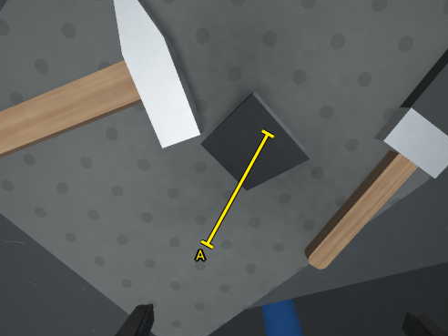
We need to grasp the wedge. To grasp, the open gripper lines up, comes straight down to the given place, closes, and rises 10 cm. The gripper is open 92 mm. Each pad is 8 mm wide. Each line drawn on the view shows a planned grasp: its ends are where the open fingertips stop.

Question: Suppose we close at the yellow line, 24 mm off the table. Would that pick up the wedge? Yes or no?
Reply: No
